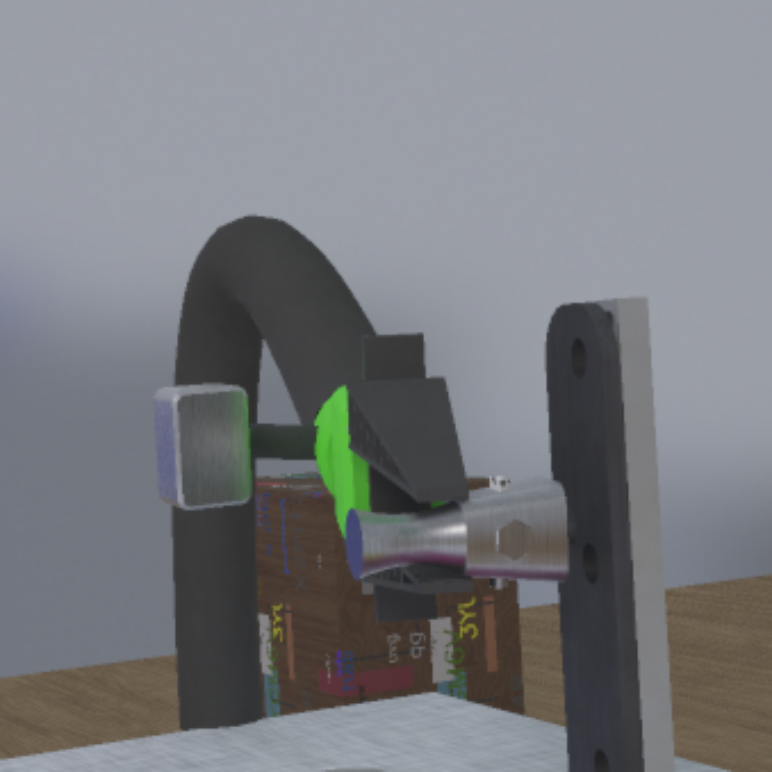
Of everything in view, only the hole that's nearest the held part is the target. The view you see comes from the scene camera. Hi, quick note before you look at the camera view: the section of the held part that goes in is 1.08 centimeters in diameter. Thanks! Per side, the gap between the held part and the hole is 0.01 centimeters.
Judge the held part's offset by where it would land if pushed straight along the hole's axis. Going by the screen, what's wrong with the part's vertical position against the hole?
It's high
